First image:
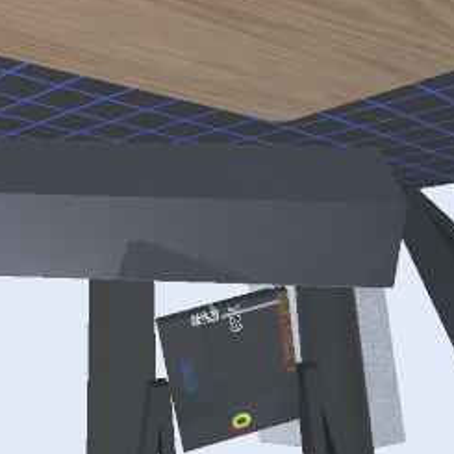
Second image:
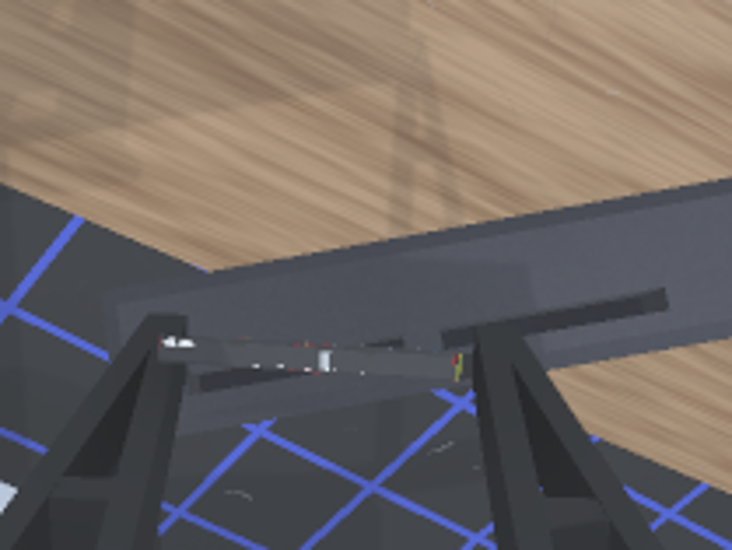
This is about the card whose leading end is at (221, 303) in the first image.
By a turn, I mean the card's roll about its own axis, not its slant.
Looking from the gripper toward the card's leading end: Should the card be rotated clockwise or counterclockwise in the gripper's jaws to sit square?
counterclockwise

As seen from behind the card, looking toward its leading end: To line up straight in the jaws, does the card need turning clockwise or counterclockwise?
counterclockwise
